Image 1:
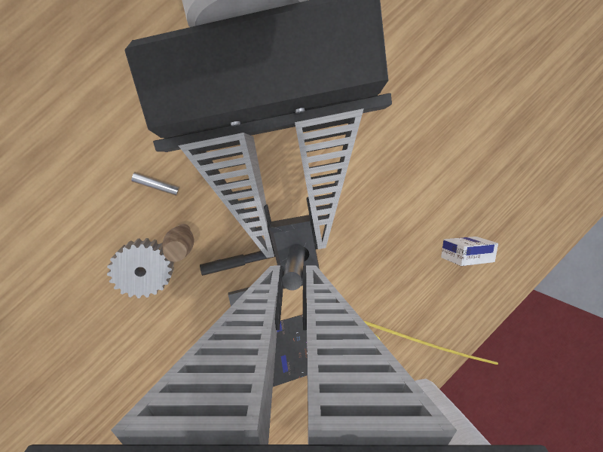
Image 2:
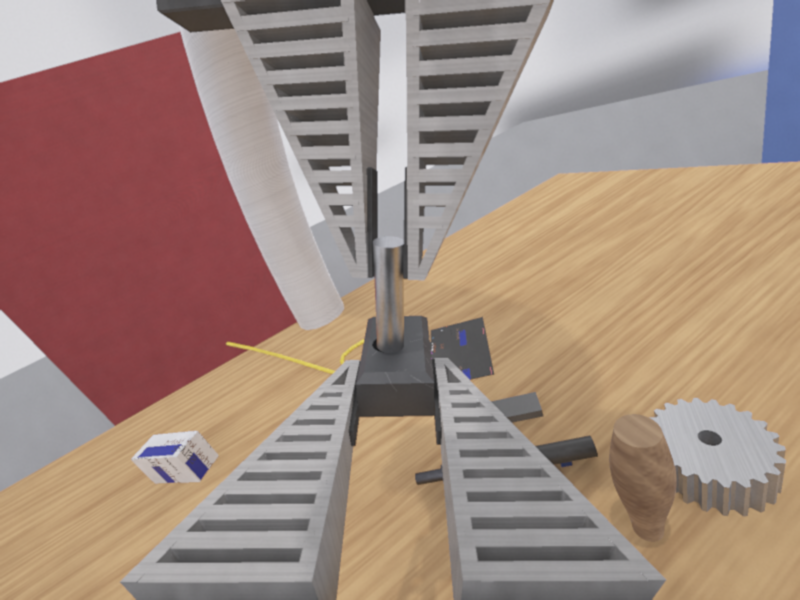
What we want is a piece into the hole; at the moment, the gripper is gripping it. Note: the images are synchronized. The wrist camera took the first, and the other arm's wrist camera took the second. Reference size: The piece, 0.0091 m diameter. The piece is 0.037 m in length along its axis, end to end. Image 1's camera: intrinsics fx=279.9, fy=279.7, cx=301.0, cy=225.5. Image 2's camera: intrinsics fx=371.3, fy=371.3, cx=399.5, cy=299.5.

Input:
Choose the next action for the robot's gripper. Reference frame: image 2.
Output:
Tilt the piece's rear end 3° away from the viewer, pivoting on its tip. Move the piece 1 mm to the left and 3 mm away from the viewer. Then push it straight in.

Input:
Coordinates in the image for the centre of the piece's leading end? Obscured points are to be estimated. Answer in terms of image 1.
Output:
(297, 251)

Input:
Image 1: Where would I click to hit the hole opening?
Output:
(300, 254)

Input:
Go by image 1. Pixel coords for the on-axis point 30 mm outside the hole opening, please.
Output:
(299, 279)

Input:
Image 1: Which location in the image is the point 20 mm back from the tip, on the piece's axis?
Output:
(294, 266)

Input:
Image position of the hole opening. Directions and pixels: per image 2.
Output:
(386, 343)

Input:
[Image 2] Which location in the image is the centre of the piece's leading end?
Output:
(390, 344)

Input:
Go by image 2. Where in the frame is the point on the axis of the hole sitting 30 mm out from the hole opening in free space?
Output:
(381, 262)

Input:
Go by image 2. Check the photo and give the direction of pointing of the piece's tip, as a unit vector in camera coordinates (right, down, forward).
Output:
[0.00, 0.87, 0.49]

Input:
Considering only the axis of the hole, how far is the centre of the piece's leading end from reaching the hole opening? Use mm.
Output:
1 mm

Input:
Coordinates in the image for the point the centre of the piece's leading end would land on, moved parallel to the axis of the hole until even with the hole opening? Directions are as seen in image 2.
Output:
(390, 347)

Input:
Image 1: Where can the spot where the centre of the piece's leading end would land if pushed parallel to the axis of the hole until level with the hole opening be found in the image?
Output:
(297, 250)

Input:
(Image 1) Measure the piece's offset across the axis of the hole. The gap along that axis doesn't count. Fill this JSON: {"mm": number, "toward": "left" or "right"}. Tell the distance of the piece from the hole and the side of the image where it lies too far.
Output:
{"mm": 2, "toward": "left"}

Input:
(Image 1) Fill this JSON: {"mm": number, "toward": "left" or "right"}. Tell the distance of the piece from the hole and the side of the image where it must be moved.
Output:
{"mm": 2, "toward": "right"}
